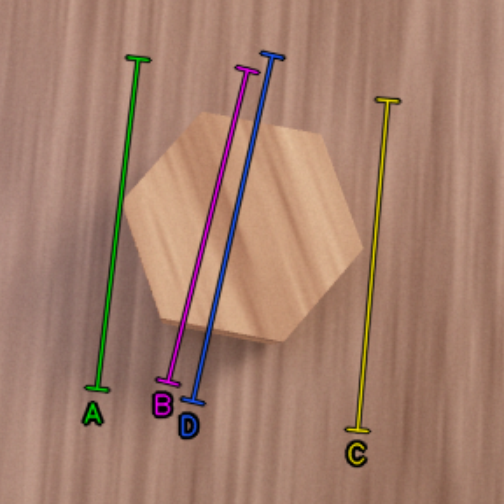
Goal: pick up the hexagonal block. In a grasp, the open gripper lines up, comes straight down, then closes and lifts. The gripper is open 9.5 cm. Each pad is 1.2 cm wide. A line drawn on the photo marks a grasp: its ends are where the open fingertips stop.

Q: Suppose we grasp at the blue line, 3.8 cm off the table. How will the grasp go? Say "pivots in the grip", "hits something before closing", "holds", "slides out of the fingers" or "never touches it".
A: never touches it
